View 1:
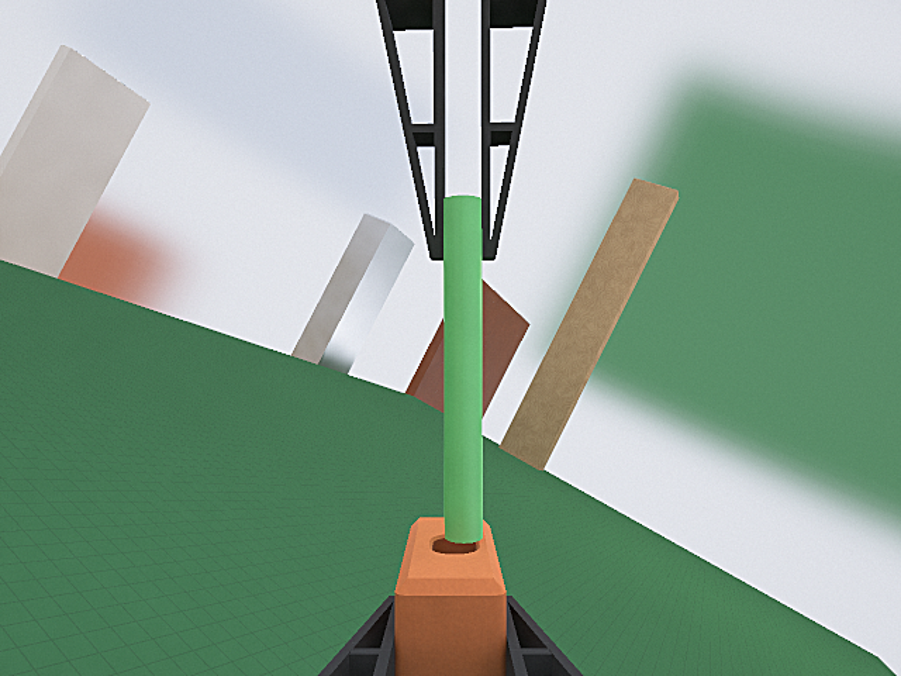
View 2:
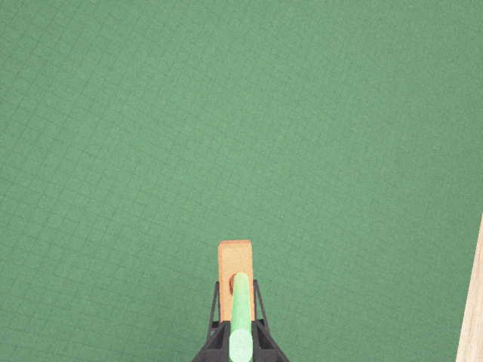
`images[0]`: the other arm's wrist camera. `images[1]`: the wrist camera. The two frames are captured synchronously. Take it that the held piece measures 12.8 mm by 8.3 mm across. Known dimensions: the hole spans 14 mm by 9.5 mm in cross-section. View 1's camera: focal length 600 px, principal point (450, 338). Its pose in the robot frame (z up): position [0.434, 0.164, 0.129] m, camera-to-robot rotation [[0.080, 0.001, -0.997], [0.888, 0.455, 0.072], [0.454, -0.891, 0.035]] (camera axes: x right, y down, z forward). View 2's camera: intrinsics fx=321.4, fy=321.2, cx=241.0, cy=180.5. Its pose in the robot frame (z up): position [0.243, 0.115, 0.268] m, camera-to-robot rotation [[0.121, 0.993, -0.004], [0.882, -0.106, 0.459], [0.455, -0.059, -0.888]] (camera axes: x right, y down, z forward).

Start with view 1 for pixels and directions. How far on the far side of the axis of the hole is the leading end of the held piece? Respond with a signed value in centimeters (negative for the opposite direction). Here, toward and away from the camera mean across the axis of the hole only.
0.2

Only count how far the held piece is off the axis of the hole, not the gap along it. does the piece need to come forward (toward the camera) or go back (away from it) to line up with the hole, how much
forward, 2 mm

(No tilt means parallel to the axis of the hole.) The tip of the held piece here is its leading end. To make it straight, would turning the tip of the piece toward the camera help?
Yes

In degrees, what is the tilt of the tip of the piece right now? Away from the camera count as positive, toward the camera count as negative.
+3.0°

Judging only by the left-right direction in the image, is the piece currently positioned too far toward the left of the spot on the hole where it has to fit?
No

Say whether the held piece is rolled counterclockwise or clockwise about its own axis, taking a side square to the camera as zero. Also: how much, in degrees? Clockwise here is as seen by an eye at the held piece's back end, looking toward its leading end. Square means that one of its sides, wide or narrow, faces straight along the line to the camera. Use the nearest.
1.3° clockwise

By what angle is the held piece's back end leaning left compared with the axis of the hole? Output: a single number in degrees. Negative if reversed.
0.2
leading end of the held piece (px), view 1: (463, 533)
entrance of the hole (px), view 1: (454, 543)
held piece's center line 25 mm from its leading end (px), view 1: (463, 419)
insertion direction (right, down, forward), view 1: [0.00, 1.00, -0.05]
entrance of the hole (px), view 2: (237, 286)
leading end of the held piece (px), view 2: (241, 283)
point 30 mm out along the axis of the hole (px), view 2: (237, 302)
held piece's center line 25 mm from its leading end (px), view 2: (241, 298)
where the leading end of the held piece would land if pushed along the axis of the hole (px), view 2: (241, 282)
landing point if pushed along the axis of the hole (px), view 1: (463, 540)

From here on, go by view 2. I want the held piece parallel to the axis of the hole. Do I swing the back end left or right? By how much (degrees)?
0.1° right

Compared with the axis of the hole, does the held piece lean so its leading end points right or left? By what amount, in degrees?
0.1° right
